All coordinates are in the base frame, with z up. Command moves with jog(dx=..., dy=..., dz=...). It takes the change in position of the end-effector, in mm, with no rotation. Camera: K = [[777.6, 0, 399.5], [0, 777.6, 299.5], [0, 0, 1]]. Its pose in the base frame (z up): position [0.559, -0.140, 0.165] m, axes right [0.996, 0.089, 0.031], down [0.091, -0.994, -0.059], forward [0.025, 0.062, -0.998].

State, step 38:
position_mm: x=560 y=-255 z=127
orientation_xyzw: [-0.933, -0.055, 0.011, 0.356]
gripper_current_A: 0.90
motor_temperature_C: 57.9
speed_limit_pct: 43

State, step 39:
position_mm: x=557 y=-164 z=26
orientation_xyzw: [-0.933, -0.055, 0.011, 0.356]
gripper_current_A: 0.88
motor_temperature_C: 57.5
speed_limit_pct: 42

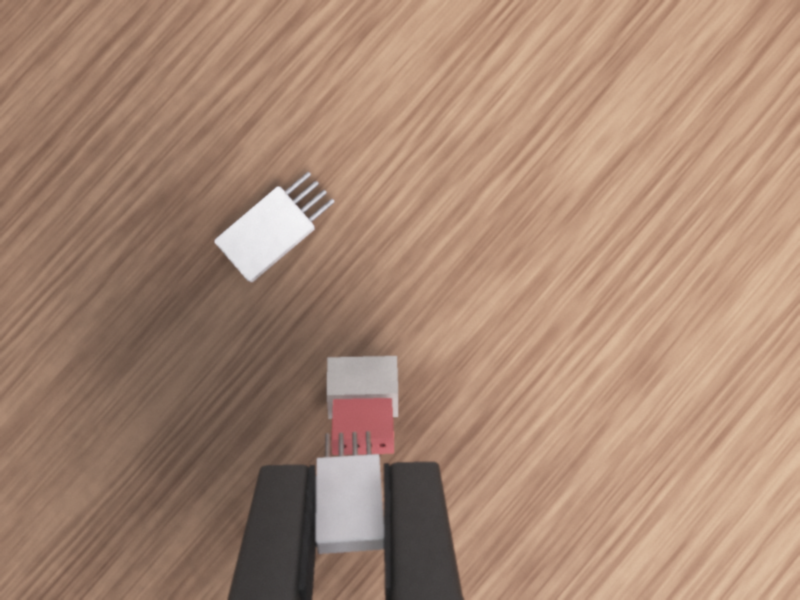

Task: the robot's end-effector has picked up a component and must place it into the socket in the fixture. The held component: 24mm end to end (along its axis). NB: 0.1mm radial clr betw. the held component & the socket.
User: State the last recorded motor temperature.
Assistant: 57.5 C
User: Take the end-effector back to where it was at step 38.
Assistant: jog(dx=3, dy=-91, dz=101)
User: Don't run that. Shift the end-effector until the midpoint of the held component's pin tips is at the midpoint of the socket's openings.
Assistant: jog(dx=3, dy=-3, dz=-7)
